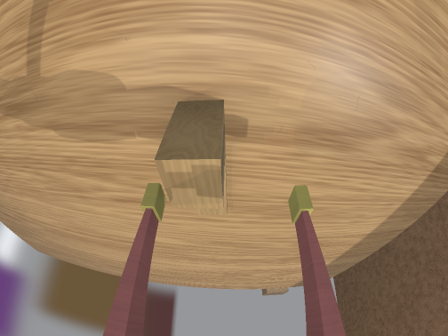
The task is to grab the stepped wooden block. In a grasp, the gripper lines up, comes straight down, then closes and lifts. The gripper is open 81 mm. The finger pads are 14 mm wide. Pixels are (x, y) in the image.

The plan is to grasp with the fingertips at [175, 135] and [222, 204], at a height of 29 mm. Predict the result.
A finger hits the stepped wooden block on the way in.
